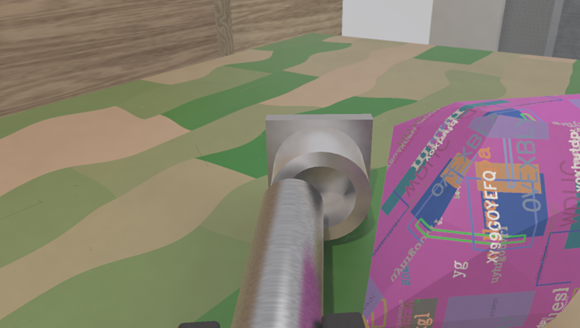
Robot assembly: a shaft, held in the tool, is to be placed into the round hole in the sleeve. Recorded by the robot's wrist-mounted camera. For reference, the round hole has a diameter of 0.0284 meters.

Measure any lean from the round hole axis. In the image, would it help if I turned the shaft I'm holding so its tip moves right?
No
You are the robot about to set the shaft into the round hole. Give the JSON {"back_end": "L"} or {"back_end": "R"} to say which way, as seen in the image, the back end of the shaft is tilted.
{"back_end": "L"}
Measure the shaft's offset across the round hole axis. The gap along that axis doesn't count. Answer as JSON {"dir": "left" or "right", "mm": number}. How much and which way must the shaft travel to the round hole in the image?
{"dir": "right", "mm": 10.9}
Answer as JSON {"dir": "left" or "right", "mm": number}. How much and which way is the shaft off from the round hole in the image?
{"dir": "left", "mm": 10.9}
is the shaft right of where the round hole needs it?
no
